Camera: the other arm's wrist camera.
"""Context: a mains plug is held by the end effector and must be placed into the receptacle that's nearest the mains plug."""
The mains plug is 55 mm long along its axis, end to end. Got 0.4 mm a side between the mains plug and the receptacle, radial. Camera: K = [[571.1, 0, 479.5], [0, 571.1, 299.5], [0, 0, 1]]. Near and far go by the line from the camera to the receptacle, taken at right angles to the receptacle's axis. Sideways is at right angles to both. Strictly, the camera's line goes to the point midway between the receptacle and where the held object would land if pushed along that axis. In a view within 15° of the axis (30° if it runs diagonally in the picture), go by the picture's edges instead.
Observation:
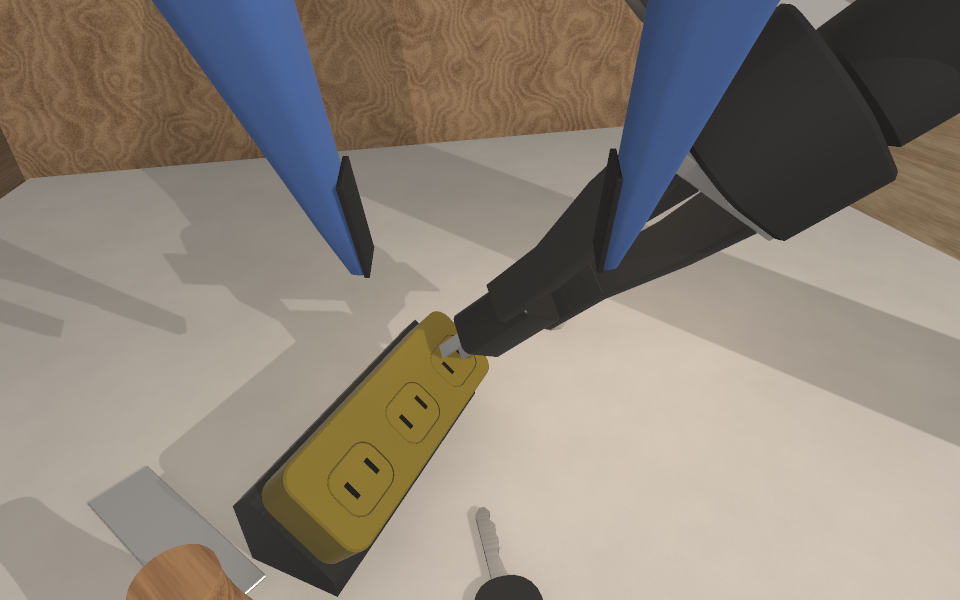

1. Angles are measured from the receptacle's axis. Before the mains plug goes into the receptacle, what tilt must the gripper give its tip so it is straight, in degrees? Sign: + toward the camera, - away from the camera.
-7°

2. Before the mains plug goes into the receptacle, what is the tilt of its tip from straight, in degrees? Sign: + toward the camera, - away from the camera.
+7°

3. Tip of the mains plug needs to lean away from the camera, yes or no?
Yes

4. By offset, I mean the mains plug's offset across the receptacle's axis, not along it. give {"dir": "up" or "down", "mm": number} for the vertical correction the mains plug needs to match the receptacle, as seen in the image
{"dir": "down", "mm": 3}

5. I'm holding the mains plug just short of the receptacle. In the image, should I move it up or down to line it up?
down

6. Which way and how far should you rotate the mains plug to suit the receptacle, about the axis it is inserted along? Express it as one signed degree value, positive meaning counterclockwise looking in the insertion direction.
+39°

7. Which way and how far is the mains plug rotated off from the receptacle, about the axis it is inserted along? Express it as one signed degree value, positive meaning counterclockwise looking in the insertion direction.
-39°
